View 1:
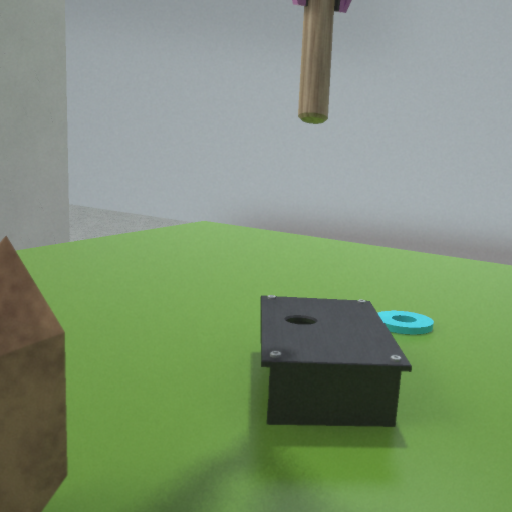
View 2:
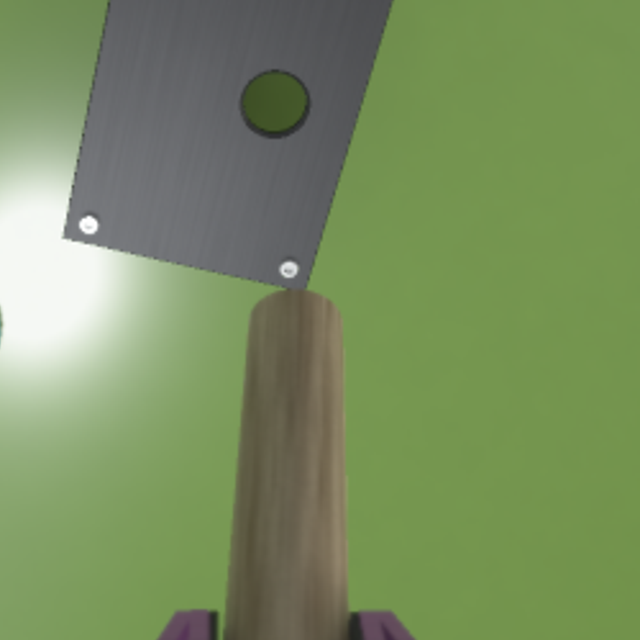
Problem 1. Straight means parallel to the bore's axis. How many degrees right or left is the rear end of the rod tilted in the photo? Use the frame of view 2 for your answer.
6° left.

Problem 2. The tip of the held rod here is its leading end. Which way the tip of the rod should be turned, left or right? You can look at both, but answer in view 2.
It should be turned to the left.

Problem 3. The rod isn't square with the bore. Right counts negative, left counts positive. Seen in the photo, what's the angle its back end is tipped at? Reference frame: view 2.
6°

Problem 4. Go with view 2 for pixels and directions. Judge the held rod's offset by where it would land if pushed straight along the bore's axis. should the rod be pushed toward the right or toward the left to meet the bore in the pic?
toward the right

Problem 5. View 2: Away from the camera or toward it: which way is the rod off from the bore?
away

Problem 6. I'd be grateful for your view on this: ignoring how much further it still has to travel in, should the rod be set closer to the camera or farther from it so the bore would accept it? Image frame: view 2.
closer

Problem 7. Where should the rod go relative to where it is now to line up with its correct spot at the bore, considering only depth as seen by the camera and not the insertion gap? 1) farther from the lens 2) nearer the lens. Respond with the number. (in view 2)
2

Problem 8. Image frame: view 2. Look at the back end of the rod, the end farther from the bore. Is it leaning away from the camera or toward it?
Away

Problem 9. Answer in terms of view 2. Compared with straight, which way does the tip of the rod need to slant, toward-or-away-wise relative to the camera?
Away from the camera

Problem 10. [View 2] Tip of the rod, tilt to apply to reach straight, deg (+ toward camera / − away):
-14°
